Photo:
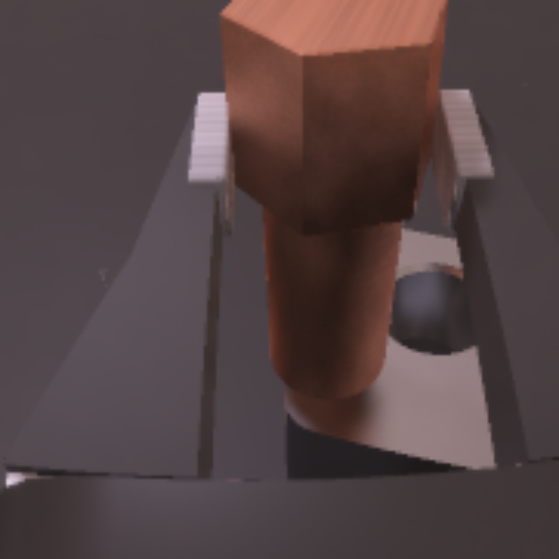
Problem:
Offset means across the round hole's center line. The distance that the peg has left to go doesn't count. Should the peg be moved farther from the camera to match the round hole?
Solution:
Yes

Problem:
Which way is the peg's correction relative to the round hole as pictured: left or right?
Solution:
Right

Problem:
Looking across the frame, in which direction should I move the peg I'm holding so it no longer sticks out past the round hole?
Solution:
To the right.

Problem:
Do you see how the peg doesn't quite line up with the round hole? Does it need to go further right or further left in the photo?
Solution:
It needs to go further right.
